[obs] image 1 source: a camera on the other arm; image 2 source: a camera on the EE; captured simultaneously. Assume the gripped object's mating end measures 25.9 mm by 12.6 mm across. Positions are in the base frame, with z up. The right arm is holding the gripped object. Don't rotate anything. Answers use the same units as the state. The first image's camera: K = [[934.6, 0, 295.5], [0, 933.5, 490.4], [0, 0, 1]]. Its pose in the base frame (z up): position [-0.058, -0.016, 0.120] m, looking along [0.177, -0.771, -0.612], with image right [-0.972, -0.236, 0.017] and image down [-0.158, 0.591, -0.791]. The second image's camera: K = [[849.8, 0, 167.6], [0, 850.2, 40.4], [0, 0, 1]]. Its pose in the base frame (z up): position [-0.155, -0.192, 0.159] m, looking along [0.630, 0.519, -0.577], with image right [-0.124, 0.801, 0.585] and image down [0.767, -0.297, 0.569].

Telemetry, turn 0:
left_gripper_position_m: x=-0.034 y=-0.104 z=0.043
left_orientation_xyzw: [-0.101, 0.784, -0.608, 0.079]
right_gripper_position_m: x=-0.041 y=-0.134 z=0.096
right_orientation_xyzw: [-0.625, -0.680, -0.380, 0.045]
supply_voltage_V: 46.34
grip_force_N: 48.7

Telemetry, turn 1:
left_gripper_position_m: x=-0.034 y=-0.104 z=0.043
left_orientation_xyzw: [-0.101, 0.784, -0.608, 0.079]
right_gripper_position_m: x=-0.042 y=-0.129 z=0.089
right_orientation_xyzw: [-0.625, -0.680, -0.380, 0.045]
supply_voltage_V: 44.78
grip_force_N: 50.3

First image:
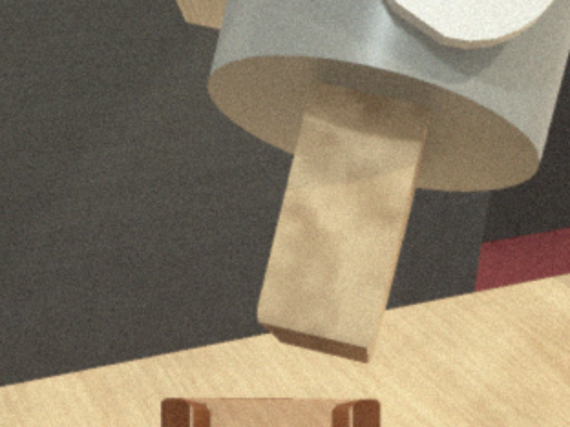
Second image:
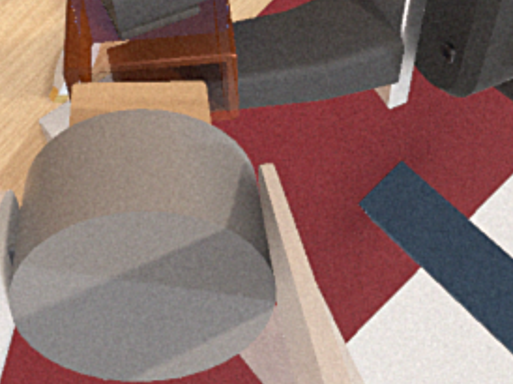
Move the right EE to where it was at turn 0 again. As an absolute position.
x=-0.041 y=-0.134 z=0.096
